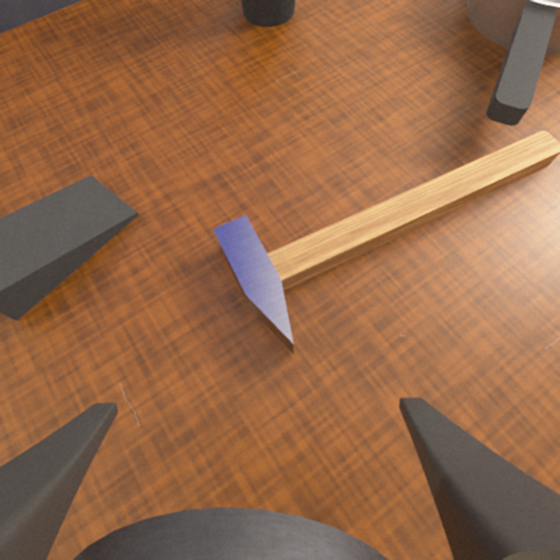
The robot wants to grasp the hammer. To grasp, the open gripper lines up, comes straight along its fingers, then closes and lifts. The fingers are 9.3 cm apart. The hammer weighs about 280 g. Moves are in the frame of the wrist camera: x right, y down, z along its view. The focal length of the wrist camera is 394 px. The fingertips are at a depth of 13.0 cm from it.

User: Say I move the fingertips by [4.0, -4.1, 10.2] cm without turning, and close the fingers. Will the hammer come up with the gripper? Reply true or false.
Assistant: false
